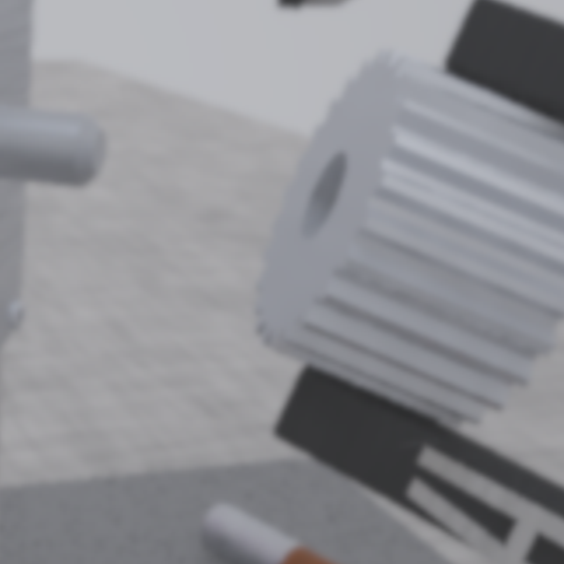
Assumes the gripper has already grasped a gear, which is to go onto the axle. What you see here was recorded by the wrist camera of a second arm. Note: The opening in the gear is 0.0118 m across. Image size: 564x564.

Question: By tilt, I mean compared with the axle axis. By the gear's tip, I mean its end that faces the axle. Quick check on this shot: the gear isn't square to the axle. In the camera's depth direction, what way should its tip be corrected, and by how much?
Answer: Away from the camera, 20.2°
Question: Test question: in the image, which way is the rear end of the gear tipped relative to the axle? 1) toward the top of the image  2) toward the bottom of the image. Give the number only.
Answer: 2
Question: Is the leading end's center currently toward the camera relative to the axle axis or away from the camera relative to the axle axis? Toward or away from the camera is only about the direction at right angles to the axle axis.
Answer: Toward
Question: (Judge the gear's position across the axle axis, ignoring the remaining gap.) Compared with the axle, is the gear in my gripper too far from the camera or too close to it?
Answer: It's too close to the camera.
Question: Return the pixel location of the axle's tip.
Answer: [99, 152]
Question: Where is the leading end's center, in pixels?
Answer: [323, 195]
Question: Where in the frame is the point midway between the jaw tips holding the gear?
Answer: [377, 217]
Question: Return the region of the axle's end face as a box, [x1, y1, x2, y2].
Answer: [93, 129, 106, 175]
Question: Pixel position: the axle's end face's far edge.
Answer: [105, 153]
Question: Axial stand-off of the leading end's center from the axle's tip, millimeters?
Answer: 31 mm
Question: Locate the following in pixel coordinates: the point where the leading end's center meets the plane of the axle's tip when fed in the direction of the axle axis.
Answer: [78, 169]
